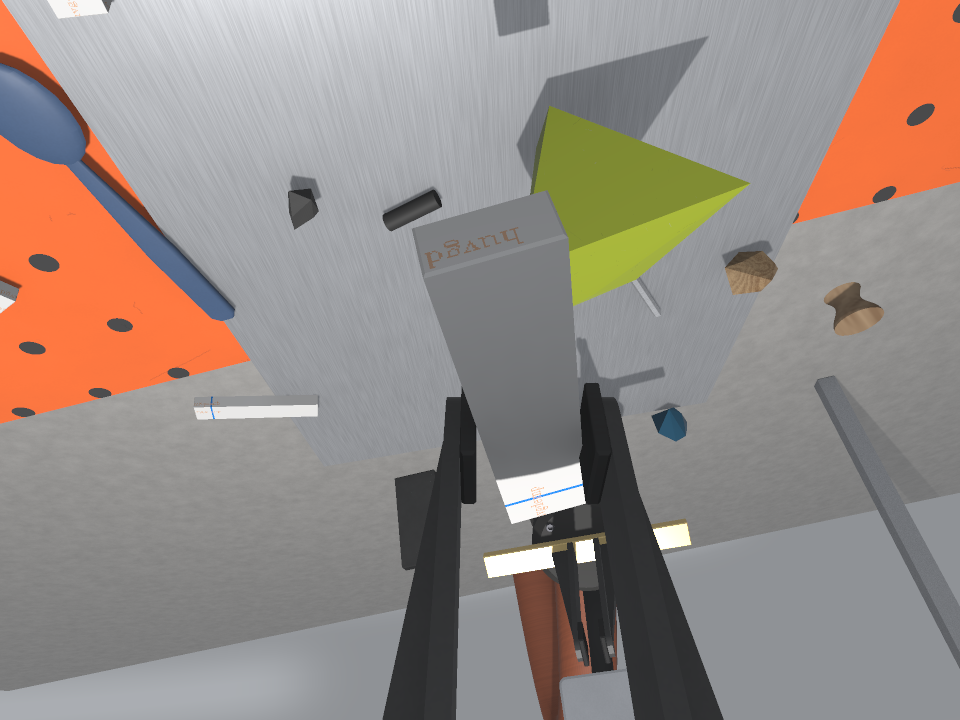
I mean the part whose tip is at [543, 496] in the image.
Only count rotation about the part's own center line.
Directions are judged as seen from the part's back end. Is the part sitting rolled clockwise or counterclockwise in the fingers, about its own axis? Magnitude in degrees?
Counterclockwise, 13 degrees
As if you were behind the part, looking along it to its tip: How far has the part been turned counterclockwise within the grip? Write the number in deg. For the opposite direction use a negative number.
13
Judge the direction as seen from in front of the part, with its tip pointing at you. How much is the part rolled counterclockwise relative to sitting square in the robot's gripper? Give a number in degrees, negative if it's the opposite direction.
-13
